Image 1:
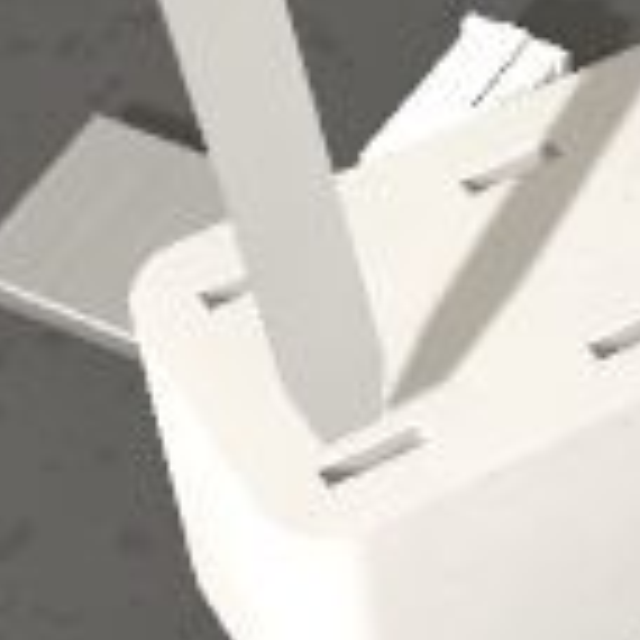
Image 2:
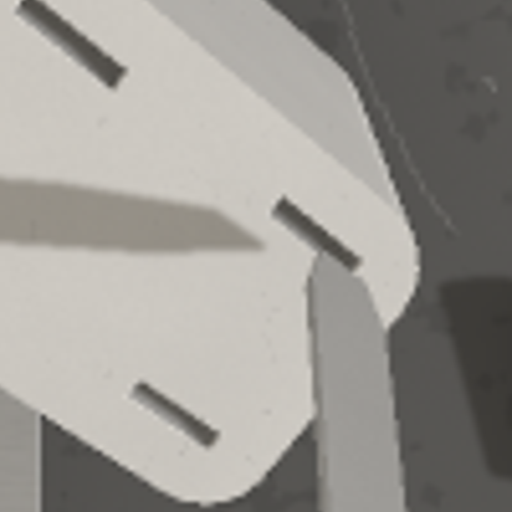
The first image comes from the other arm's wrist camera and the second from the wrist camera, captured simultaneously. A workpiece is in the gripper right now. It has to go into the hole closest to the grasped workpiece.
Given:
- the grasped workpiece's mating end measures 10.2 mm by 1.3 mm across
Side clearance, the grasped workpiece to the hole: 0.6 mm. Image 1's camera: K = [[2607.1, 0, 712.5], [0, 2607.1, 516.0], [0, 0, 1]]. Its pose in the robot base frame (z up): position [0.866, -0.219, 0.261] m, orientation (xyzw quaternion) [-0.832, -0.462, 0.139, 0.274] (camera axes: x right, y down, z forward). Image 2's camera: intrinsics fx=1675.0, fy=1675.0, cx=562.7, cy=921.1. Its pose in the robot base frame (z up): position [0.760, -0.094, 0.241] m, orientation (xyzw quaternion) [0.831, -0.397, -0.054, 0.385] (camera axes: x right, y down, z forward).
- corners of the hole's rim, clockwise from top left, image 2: [282, 197], [360, 261], [347, 277], [268, 215]
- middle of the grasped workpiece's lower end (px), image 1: [352, 431]
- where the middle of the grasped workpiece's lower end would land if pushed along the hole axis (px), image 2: [335, 245]
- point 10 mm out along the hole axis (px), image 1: [365, 393]
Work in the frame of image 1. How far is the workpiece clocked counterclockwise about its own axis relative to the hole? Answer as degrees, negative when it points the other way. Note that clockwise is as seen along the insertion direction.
0
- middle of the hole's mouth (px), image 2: [315, 238]
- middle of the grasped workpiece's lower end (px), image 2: [342, 267]
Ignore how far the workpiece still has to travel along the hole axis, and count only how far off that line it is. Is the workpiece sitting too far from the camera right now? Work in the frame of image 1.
No
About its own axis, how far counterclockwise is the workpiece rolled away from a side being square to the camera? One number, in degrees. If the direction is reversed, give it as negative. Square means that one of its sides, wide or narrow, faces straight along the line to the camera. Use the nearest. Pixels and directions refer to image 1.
15
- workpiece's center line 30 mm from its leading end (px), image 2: [357, 433]
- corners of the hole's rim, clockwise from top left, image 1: [318, 468], [416, 422], [428, 439], [329, 485]
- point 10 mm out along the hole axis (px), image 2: [325, 274]
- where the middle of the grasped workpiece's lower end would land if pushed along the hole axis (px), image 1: [357, 468]
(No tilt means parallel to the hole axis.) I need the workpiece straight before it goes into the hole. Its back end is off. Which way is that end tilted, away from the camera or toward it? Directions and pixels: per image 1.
Away from the camera.
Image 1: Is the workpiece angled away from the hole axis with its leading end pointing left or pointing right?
right
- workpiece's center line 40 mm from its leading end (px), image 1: [258, 117]
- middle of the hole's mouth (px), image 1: [373, 453]
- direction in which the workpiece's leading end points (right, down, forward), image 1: [0.11, 0.67, 0.73]
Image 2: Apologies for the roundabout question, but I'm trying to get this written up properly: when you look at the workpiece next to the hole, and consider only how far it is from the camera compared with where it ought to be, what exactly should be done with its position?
Move it closer to the camera
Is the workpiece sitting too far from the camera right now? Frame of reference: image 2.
Yes
